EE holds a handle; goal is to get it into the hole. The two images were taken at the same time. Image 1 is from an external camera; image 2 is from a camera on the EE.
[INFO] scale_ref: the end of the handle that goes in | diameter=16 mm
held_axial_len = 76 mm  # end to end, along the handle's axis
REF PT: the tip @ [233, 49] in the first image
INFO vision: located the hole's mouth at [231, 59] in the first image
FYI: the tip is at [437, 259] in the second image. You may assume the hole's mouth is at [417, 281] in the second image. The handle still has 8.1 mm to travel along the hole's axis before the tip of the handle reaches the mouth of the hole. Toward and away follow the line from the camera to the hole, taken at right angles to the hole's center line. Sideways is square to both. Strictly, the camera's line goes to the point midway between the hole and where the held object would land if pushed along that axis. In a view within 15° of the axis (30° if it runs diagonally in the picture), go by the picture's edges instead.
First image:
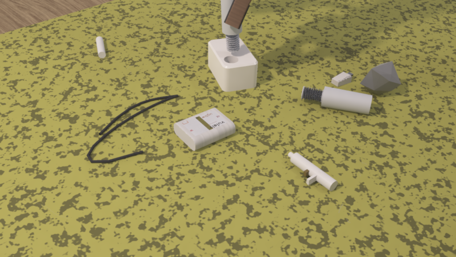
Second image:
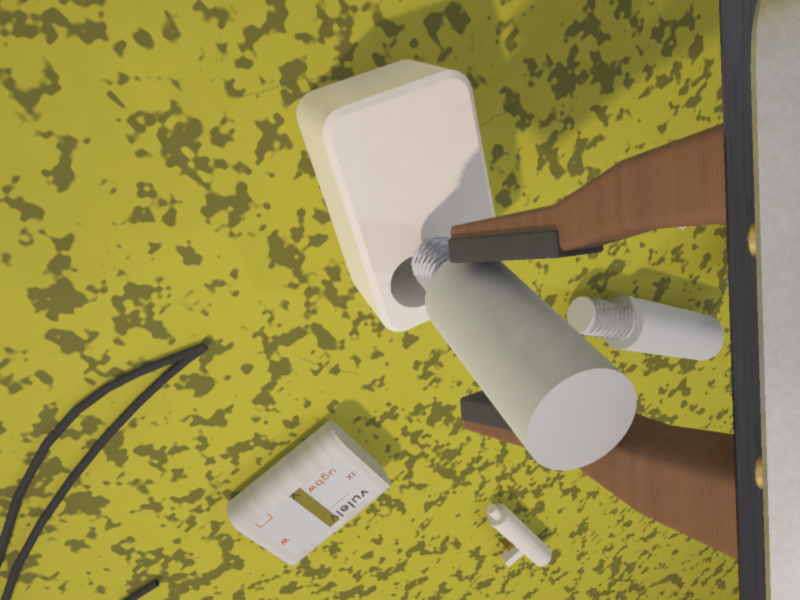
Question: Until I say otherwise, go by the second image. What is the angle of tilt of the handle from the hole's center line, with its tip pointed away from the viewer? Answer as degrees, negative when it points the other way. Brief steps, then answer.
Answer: If it were straight, the handle would be seen about 33° from end-on
It's seen about 30° from end-on
Its back end leans 33 - 30 = 3° toward the viewer, so its tip points away from the viewer
So: 3
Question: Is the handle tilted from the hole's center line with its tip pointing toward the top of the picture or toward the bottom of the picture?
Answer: up
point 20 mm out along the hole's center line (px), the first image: [231, 44]
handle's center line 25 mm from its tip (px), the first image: [232, 29]
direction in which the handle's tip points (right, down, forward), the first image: [0.05, 0.80, 0.60]
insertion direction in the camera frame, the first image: [-0.03, 0.80, 0.61]
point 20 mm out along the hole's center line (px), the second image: [445, 310]
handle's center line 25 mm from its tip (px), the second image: [470, 296]
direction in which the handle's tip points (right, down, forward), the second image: [-0.29, -0.43, 0.86]
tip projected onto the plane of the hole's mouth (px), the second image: [425, 249]
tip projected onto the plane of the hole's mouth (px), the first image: [232, 55]
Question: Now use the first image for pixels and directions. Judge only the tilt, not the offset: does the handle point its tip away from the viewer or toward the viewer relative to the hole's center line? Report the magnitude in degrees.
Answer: 0°
